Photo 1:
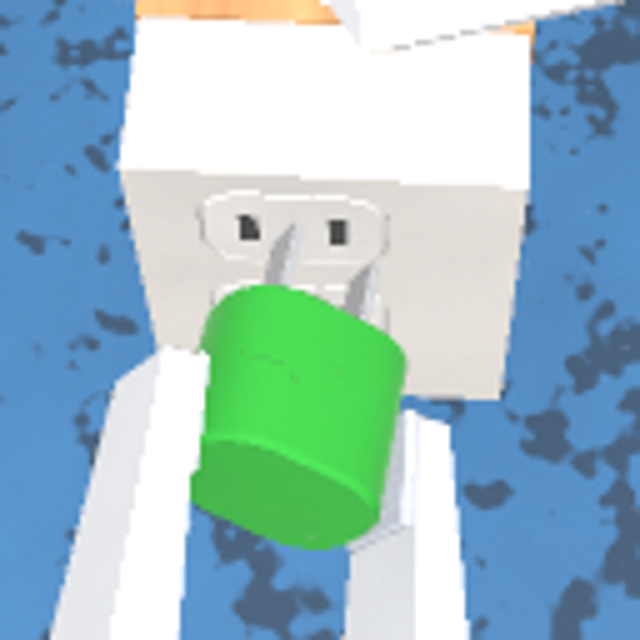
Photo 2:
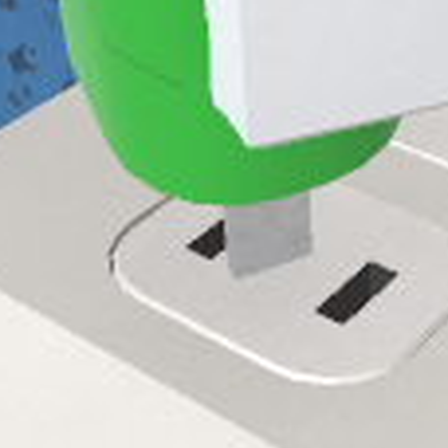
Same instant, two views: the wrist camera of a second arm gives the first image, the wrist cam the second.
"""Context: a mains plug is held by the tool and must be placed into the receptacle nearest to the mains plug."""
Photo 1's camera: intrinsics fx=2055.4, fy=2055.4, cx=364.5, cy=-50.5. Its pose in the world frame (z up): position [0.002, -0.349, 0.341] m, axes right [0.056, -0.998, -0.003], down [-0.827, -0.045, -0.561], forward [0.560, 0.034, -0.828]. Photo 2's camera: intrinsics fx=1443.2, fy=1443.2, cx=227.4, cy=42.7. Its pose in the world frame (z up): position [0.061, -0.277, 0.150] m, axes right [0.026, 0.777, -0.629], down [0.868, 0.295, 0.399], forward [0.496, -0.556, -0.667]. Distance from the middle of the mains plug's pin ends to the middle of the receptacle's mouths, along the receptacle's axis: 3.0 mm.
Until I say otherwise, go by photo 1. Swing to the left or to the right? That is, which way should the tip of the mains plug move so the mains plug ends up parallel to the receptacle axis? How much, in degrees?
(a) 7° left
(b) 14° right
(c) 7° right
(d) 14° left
a
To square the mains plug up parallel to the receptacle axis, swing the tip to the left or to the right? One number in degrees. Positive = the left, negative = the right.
7
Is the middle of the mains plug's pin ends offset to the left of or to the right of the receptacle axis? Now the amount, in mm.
5.0 mm right
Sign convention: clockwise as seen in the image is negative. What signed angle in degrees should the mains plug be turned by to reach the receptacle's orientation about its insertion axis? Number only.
31
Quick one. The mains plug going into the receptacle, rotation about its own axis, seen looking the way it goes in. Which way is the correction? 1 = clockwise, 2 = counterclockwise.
2
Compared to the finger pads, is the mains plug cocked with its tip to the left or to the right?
right
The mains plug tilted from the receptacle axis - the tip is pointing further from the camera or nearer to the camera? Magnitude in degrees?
11° further
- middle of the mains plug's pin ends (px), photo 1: [327, 251]
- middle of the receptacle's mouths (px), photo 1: [293, 230]
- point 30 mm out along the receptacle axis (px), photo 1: [276, 433]
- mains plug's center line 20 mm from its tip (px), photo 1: [300, 370]
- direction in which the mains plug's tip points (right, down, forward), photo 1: [0.17, -0.70, 0.70]
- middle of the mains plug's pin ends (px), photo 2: [240, 205]
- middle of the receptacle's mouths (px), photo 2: [290, 260]
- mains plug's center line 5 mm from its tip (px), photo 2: [236, 162]
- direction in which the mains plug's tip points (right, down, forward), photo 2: [0.06, 0.74, 0.67]
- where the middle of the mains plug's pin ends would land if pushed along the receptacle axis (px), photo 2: [240, 236]
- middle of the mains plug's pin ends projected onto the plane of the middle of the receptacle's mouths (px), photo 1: [329, 232]
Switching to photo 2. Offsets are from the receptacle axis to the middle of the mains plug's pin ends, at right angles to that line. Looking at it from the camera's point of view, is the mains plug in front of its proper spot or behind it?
behind
